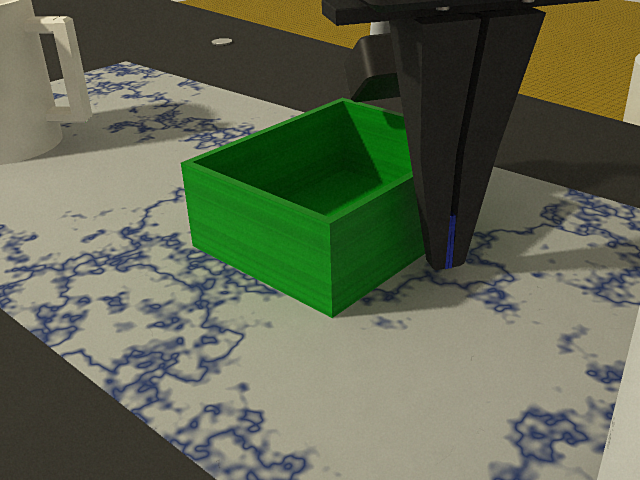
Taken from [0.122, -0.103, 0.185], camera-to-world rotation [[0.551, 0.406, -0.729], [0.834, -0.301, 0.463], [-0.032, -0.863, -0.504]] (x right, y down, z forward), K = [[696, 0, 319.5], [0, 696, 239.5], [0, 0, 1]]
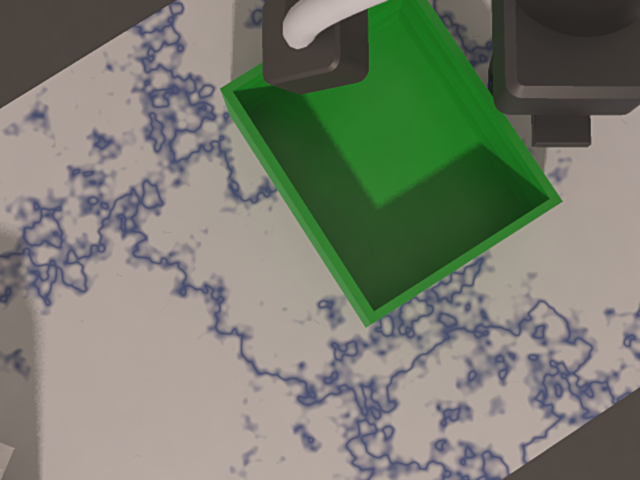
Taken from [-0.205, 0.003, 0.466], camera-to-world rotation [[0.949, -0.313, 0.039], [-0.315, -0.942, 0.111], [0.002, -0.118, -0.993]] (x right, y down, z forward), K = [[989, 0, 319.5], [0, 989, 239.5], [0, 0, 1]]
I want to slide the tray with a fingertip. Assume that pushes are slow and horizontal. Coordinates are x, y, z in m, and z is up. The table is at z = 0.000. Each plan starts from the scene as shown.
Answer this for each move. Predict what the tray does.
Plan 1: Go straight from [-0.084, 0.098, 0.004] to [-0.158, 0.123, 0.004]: It slides, and turns counterclockwise by about 35° (seen from above).
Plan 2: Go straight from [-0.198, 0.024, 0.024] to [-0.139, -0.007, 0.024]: It slides, and turns counterclockwise by about 25° (seen from above).
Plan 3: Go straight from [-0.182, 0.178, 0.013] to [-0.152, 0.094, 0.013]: It slides along with almost no turn.
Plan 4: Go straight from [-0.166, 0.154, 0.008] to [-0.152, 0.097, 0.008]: It slides along with almost no turn.
